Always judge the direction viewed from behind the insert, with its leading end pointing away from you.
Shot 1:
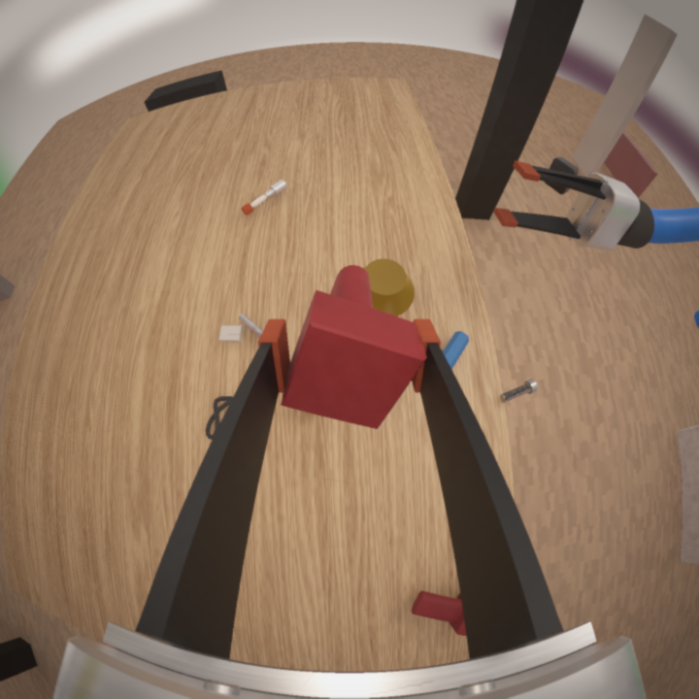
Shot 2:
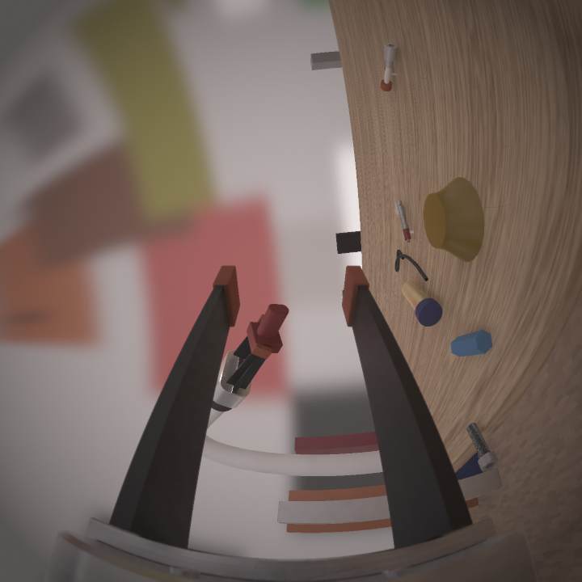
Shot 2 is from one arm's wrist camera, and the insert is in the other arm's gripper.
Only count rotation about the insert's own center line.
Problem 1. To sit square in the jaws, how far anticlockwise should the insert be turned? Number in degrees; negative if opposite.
21
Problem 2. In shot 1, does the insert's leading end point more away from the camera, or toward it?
away
